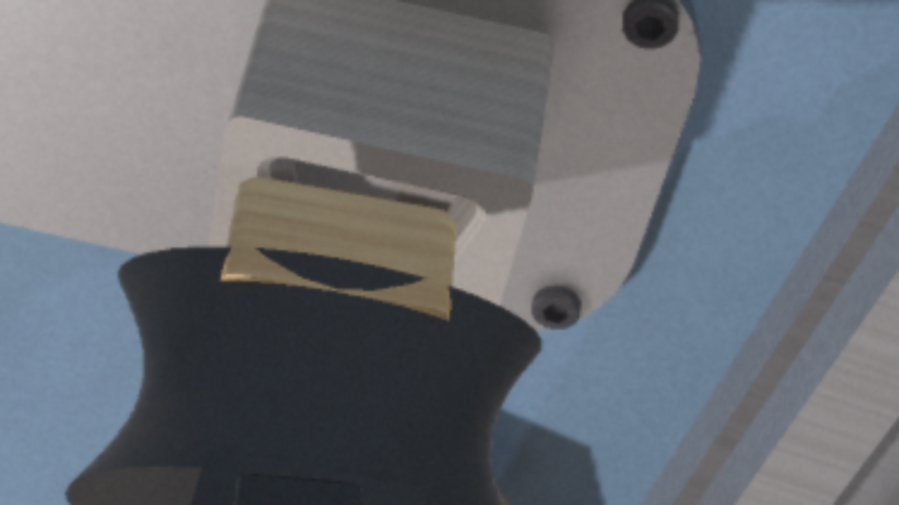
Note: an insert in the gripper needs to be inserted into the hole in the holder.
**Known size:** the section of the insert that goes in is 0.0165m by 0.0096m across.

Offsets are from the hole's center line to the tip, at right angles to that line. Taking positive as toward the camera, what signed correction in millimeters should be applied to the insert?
-5.8 mm
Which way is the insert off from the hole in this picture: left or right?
left
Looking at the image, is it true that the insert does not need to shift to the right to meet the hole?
No
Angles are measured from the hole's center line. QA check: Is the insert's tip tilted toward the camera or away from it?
The tip is tilted 2° away from the camera.
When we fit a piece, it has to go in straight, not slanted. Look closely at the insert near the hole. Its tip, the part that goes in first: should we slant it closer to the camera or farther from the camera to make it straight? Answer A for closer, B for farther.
A
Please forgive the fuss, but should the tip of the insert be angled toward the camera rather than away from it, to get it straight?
Yes
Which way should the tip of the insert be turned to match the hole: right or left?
Right
